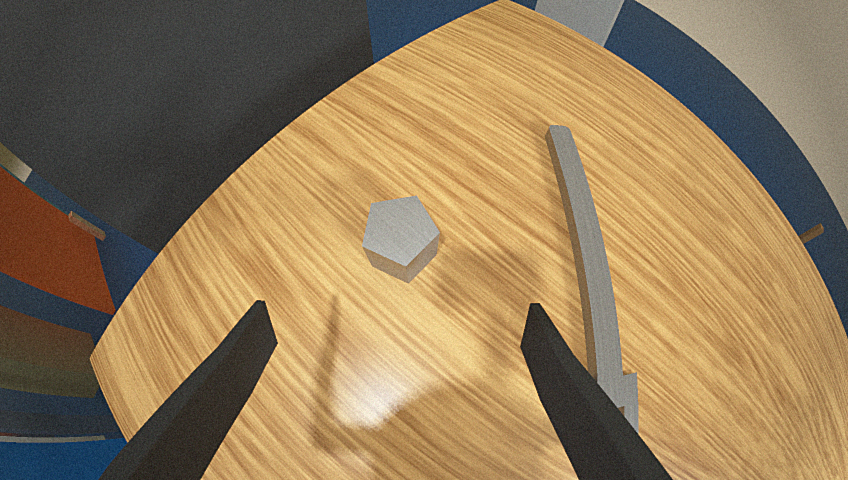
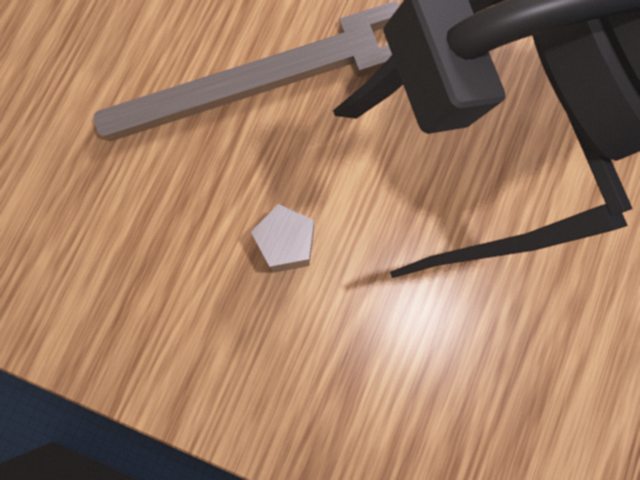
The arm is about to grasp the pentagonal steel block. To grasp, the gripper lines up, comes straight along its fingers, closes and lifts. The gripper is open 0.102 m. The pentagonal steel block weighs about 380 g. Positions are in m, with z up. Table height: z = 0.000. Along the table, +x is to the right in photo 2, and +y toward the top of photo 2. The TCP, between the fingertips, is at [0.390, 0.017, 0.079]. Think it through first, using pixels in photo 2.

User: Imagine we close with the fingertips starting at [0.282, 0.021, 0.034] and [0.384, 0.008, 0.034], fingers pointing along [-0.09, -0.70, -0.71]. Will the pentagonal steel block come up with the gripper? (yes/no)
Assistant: Open fingertips: [213, 202] and [357, 221]
Their height above the table: 0.034 m
Way in: clear.
The fingers overlap it by 0.006 m from their tips.
They meet a corner or a slope.
That's too steep for friction to hold.
Answer: no
